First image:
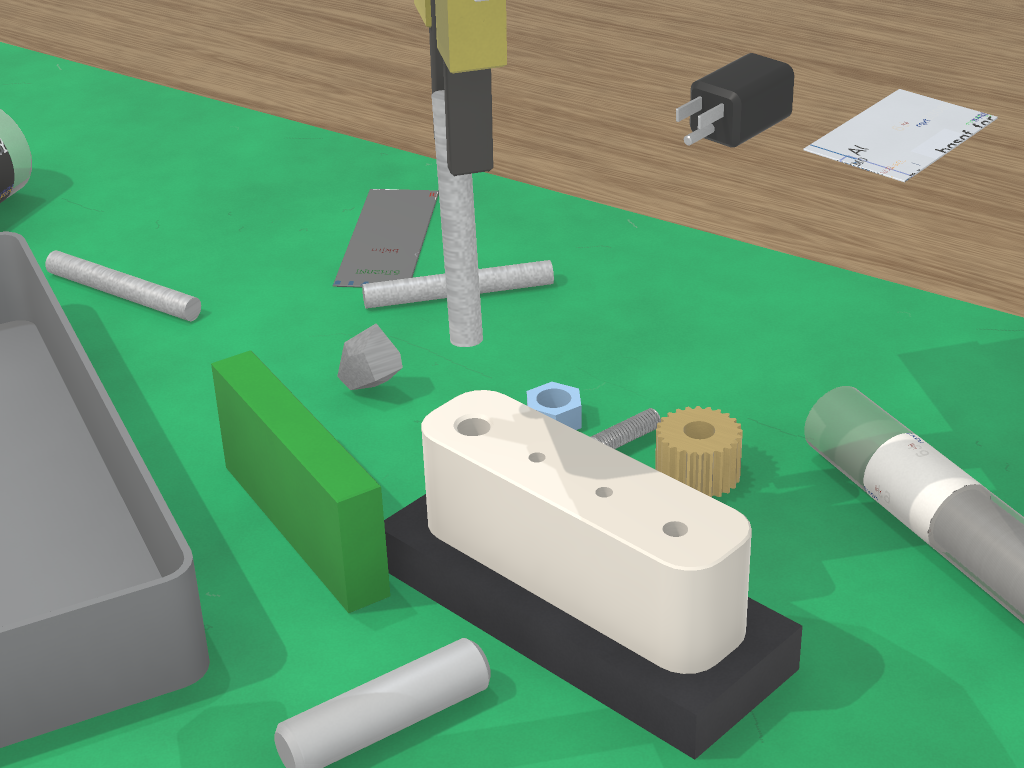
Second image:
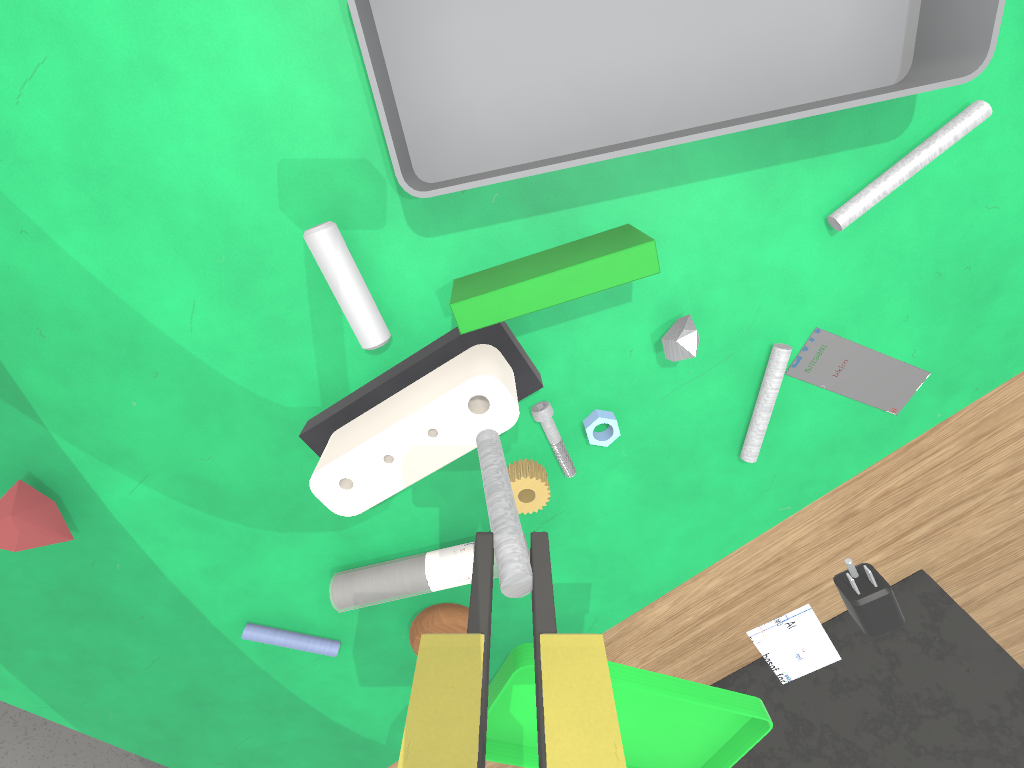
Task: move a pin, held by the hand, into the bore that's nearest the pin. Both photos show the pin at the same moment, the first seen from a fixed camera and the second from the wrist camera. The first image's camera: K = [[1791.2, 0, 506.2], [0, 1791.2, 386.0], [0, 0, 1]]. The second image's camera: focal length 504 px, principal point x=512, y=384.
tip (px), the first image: x=466, y=339
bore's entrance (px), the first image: x=473, y=424
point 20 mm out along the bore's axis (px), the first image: x=471, y=370
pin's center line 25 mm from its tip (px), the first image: x=461, y=264
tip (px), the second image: x=487, y=438
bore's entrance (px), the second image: x=478, y=406
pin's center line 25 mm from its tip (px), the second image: x=495, y=474
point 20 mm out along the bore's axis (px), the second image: x=478, y=428
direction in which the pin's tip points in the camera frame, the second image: [-0.15, -0.44, 0.88]
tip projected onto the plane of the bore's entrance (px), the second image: x=486, y=405
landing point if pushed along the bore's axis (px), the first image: x=470, y=418

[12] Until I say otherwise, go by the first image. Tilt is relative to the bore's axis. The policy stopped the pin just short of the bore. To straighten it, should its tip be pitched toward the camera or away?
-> Its tip should be pitched away from the camera.

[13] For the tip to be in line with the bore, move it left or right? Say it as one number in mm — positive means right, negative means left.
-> 1

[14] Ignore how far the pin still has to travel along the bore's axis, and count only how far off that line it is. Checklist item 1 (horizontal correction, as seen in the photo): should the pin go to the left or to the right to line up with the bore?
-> Right

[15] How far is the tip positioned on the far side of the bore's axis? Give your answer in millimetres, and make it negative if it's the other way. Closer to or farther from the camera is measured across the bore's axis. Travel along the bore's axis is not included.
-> 4

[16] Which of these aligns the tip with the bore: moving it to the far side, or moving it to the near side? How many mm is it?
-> near side, 4 mm

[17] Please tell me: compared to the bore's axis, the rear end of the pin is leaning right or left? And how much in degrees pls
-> left, 1°

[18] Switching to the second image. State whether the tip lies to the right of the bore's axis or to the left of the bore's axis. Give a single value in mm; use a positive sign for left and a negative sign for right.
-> -4

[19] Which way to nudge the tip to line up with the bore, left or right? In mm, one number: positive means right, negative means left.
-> -4
